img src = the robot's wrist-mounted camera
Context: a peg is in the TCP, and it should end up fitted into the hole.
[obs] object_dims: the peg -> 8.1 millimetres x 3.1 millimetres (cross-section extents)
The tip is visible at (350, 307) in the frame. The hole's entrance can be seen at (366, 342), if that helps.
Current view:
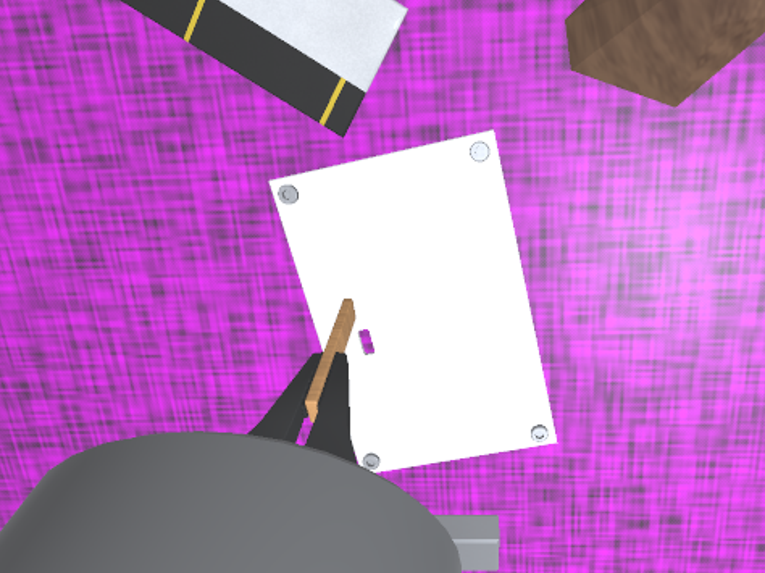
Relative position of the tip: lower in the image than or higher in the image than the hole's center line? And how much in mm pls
13.8 mm higher
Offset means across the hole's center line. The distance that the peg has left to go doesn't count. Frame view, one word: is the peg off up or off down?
up
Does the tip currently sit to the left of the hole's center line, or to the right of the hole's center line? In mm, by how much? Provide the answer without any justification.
3.1 mm left
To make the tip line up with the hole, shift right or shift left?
right
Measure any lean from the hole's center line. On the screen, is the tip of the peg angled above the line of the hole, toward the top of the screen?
Yes
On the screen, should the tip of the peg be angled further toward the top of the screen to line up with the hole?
No
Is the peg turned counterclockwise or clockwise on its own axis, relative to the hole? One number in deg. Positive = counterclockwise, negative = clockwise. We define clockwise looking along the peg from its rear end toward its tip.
-12.6
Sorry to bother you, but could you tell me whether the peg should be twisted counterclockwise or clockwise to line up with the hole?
Counterclockwise
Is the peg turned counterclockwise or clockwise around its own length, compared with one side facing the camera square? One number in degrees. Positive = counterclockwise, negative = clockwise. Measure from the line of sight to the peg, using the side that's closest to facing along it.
23.6
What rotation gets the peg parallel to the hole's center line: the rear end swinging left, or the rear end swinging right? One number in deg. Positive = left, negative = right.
2.4
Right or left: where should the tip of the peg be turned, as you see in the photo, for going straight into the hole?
right
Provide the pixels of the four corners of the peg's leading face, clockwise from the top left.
(344, 299), (351, 299), (355, 316), (348, 316)
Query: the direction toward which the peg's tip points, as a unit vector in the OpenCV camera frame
[0.00, -0.60, 0.80]
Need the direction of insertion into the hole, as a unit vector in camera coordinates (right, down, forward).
[0.05, -0.28, 0.96]
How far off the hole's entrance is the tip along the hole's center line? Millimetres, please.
5.0 mm
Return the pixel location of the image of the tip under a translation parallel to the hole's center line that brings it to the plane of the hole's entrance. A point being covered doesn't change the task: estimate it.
(354, 303)
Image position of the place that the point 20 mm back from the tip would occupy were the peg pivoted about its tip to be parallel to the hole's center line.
(329, 327)
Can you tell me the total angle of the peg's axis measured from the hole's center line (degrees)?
20.7
